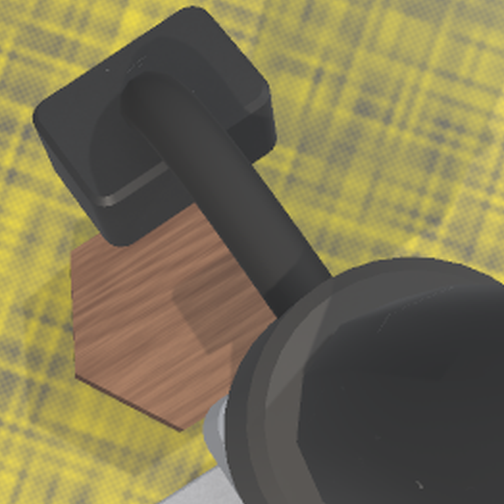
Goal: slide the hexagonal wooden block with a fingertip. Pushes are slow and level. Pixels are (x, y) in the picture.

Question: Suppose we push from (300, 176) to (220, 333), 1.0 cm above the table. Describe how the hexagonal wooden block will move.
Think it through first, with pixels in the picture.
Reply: In the picture, it goes mostly down.
The center of mass is at (176, 311).
The push's line passes right of the center of mass.
Pushing down, right of the center of mass, turns it clockwise.
Answer: It slides, and turns clockwise by about 35° (seen from above).
